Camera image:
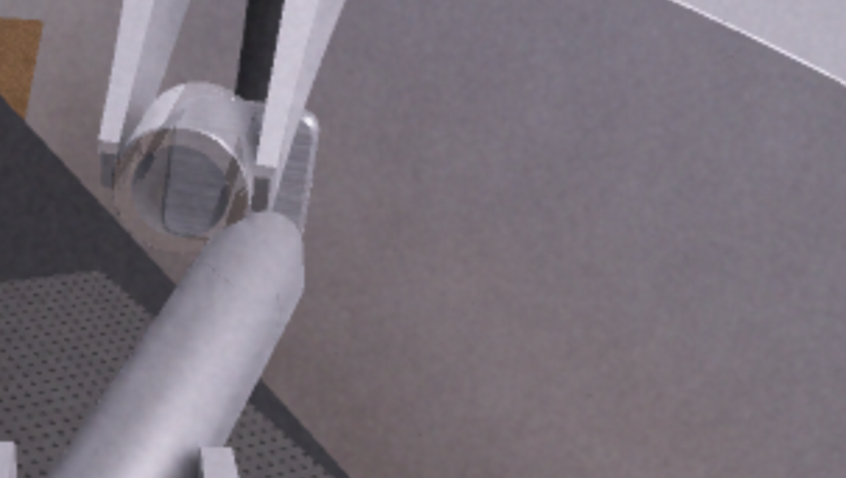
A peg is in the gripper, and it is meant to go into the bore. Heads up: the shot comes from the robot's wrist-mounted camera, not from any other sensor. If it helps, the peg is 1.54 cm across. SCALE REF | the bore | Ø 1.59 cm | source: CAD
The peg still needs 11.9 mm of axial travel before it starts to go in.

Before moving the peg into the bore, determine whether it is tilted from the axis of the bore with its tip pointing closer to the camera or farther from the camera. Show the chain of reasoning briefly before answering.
If it were straight, the peg would be seen about 25° from end-on
It's seen about 36° from end-on
Its tail end leans 36 - 25 = 11° farther from the camera, so its tip points closer to the camera
Answer: closer

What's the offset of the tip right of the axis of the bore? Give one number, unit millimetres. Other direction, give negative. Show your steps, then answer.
Tip at (271, 239), bore at (179, 192)
Gap along the axis ≈ 11.9 mm
Pushed straight in, it lands at (278, 208)
Its miss has a component of 99.2 px right
Scale that way ≈ 6.32 px/mm
Offset = 99.2 / 6.32 = 15.7 mm
Answer: 15.7

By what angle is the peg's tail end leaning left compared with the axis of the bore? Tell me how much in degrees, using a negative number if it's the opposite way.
9
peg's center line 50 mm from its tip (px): (138, 462)
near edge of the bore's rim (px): (192, 148)
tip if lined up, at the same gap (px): (165, 222)
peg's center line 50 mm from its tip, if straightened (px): (226, 433)
